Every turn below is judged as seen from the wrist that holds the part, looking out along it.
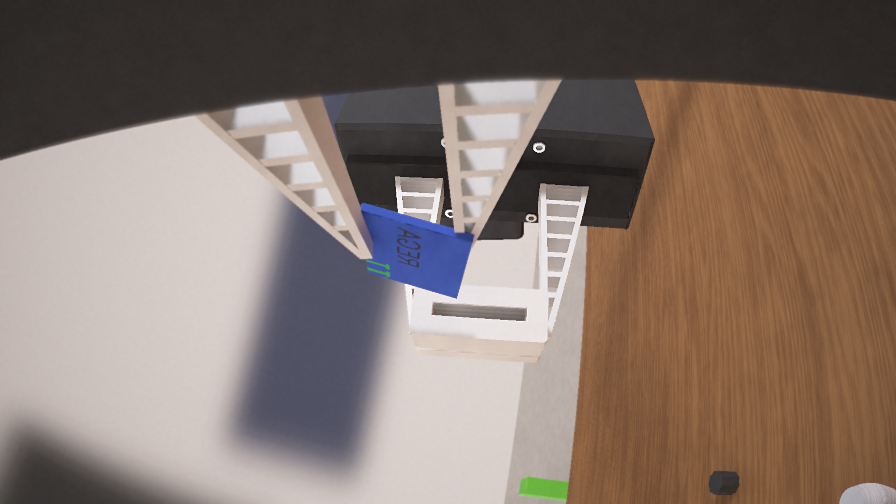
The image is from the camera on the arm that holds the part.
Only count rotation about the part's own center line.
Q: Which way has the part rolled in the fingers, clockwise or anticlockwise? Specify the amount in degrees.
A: 18 degrees clockwise
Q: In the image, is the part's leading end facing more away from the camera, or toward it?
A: away
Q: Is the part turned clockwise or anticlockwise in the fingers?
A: clockwise
